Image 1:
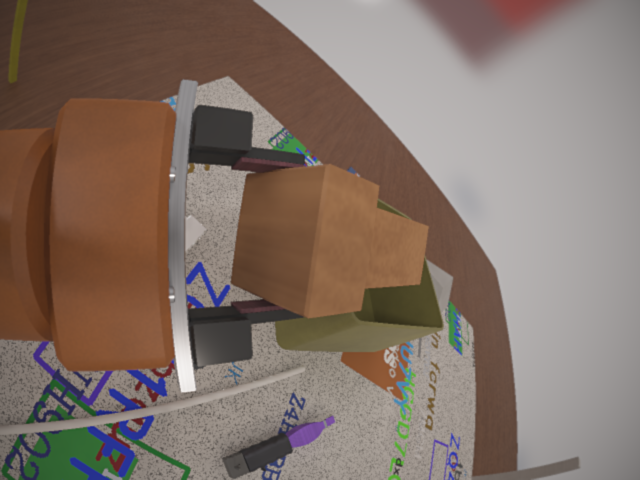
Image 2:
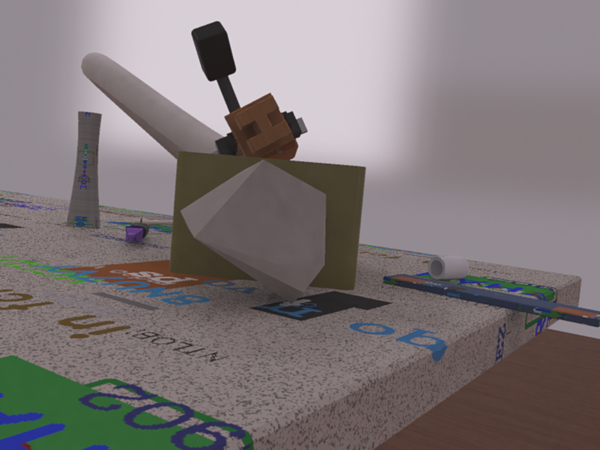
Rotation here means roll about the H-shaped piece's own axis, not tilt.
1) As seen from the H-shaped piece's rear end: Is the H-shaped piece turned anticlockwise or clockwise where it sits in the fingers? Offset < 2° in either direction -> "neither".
Clockwise
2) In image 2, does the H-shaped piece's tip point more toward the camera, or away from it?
Toward
